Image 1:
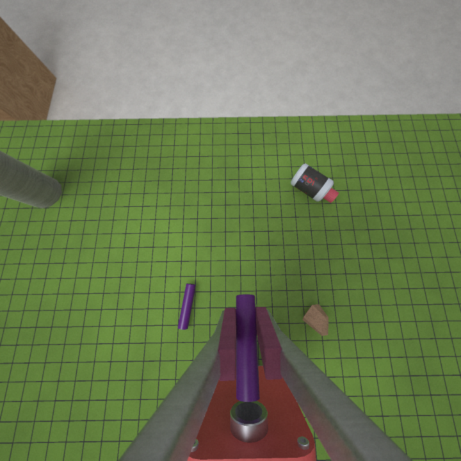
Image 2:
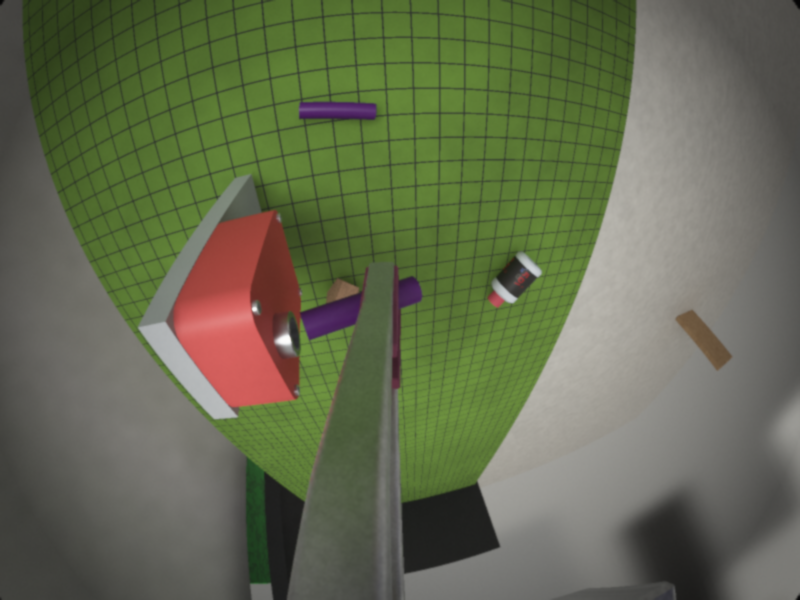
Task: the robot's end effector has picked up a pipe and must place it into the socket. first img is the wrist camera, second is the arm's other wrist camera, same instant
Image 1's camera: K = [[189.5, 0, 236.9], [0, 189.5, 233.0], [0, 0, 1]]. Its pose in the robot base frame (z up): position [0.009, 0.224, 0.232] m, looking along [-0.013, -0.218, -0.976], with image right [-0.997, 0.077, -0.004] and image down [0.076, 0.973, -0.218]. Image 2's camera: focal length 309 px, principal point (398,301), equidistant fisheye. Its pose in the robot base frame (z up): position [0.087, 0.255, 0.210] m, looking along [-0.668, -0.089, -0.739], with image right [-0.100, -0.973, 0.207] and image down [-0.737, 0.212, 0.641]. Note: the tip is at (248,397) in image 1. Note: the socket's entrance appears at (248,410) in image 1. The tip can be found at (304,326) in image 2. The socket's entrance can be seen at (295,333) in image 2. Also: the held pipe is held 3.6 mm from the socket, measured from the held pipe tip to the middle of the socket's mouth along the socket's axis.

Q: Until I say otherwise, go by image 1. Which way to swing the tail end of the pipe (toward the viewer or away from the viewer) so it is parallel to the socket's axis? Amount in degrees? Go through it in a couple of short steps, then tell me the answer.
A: If it were straight, the pipe would be seen about 62° from end-on
It's seen about 75° from end-on
Its tail end leans 75 - 62 = 13° away from the viewer, so its tip points toward the viewer
Answer: 13° toward
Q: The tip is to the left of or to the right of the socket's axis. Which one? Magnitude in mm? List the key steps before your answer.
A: Tip at (248,397), socket at (248,410)
Gap along the axis ≈ 3.6 mm
Pushed straight in, it lands at (248,406)
Its miss has a component of 0.2 px to the left
Scale that way ≈ 2.13 px/mm
Offset = 0.2 / 2.13 = 0.1 mm
Answer: 0.1 mm left
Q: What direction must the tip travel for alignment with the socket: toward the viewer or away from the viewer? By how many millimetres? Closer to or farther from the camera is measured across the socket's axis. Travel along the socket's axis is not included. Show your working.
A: Image 1: tip at (248,397), socket at (248,410)
Image 2: tip at (304,326), socket at (295,333)
Let g be the gap along the axis, d the offset away from image 1's camera, and s the offset to the right in image 1
s ≈ -0.1 mm
In image 1 it looks 4.6 mm out along the axis: 0.86 g + 0.51 d = 4.6
In image 2 it looks -2.1 mm across the axis (down is positive): -0.67 d + 0.74 s = -2.1
Solving: g = 3.6 mm, d = 3.0 mm
Answer: 3.0 mm toward
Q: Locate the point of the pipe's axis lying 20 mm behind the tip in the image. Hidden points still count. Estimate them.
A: (246,349)
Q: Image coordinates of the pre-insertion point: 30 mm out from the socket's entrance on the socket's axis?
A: (246,339)
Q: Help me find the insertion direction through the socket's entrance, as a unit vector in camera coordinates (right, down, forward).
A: [0.02, 0.98, -0.22]
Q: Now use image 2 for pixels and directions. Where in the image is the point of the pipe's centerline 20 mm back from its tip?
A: (353,309)
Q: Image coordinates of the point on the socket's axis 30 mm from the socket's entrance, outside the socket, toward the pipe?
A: (374,320)
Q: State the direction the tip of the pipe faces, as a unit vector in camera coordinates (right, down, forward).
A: [-0.90, 0.31, -0.30]
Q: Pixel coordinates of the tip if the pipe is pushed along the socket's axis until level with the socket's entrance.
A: (295,328)
